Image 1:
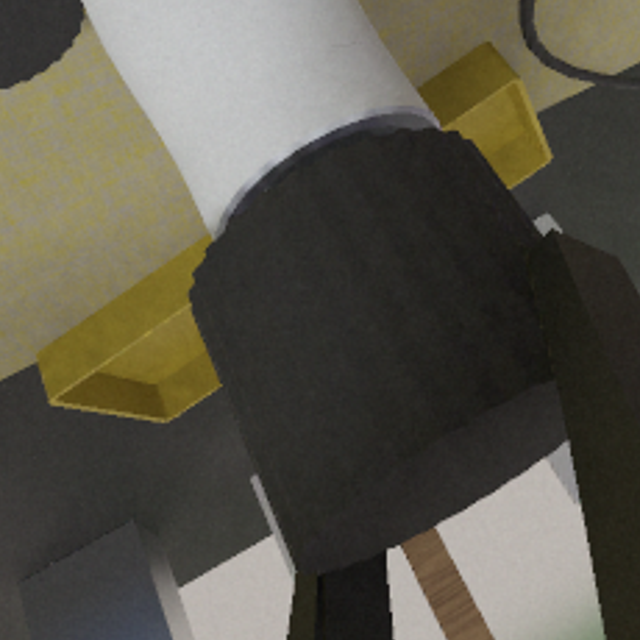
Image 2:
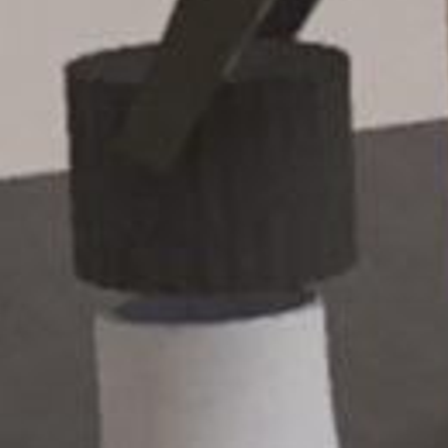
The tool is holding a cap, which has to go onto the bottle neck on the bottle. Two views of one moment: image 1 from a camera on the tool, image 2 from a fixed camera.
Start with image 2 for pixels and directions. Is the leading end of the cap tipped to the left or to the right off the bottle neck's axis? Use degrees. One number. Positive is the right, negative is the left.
-2

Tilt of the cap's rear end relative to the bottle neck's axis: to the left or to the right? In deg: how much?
2° right

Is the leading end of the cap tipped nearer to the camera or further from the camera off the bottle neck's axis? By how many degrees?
2° further

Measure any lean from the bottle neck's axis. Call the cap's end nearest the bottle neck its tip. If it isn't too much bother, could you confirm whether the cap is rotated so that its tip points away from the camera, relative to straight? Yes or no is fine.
Yes
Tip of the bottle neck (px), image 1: (335, 196)
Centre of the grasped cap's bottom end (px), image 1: (341, 237)
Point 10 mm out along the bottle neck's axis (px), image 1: (375, 263)
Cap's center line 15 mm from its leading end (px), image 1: (403, 348)
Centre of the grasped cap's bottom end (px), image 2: (216, 265)
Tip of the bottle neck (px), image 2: (207, 304)
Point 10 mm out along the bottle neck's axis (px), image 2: (202, 232)
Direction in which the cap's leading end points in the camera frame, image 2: [0.04, 0.96, 0.27]
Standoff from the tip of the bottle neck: 5.1 mm
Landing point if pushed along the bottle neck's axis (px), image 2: (218, 301)
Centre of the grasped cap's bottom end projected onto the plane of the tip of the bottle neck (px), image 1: (322, 204)
